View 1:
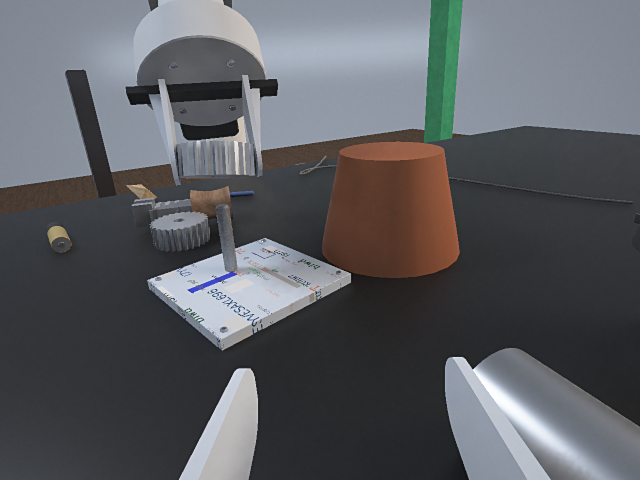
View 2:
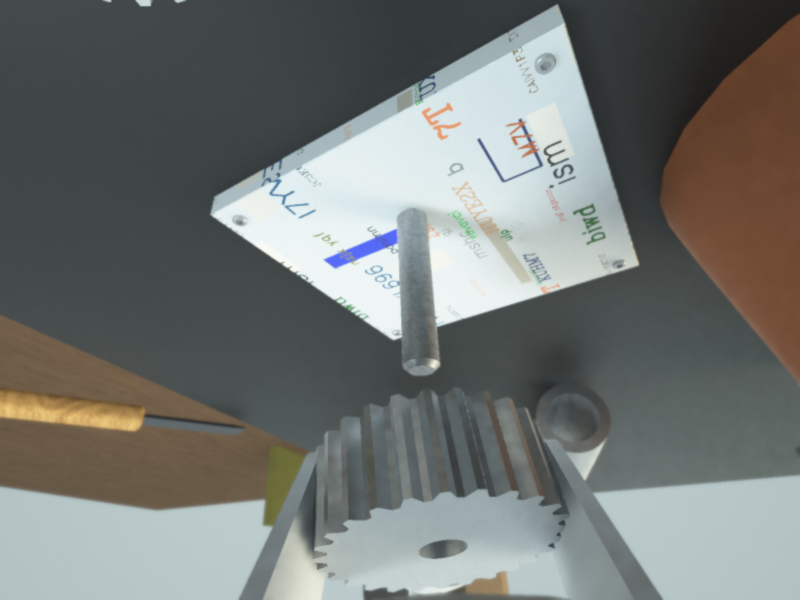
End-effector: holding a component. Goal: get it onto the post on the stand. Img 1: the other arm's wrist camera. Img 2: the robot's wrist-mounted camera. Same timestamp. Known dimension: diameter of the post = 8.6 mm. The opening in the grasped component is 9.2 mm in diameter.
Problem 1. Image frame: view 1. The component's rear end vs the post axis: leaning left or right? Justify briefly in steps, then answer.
Leading end at [218, 176]
10 mm back along its center line: [217, 160]
If it were straight, that would be at [215, 160]
The difference has a component of 1.5 px right
At about 1.68 px/mm, that's 1.5 / 1.68 = 0.9 mm
Its rear end leans asin(0.9 / 10) = 5° that way, so its leading end points left
So: Right
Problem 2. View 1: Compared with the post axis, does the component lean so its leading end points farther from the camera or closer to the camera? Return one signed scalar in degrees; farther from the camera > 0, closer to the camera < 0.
-15
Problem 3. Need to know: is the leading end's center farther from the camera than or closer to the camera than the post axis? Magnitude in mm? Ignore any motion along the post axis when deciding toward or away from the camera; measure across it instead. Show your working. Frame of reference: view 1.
View 1: leading end at [218, 176], post at [222, 205]
View 2: leading end at [427, 455], post at [421, 370]
Let g be the gap along the axis, d the offset away from view 1's camera, and s the offset to the right in view 1
s ≈ 0.2 mm
In view 1 it looks 17.6 mm out along the axis: 0.96 g + 0.28 d = 17.6
In view 2 it looks 17.6 mm out along the axis: 0.93 g - 0.38 d = 17.6
Solving: g = 18.6 mm, d = -0.8 mm
So: Closer, 0.8 mm
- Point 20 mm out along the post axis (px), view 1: [217, 174]
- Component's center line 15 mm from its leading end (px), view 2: [439, 528]
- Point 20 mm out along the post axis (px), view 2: [427, 460]
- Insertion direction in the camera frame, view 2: [-0.03, -0.86, 0.51]
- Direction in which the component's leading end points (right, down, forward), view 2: [-0.10, -0.68, 0.72]
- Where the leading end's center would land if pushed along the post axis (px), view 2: [422, 372]
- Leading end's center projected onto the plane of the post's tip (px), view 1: [222, 205]
